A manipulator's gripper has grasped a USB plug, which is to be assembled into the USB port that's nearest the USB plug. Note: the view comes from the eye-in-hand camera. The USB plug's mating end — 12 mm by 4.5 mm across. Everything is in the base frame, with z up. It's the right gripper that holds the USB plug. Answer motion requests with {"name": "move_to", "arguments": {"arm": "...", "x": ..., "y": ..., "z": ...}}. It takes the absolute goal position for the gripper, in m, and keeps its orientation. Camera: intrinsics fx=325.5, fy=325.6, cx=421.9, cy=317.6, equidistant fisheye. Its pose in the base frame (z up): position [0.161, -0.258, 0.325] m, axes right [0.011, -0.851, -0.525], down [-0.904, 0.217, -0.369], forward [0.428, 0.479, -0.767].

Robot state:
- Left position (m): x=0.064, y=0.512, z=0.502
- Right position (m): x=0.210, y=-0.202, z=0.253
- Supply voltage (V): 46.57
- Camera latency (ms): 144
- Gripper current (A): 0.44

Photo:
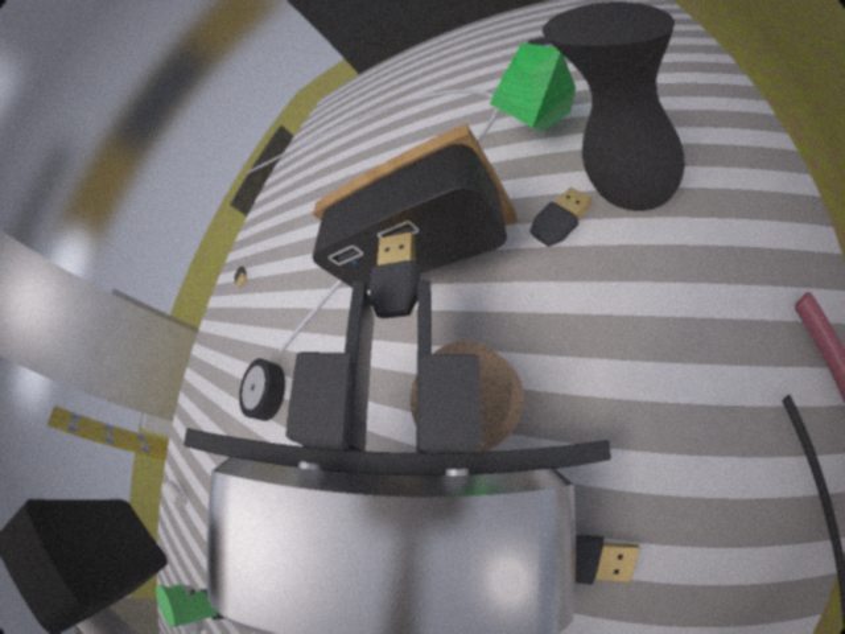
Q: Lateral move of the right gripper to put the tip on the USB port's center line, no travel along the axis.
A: {"name": "move_to", "arguments": {"arm": "right", "x": 0.210, "y": -0.202, "z": 0.253}}

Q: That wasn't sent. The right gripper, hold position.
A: {"name": "move_to", "arguments": {"arm": "right", "x": 0.210, "y": -0.202, "z": 0.253}}
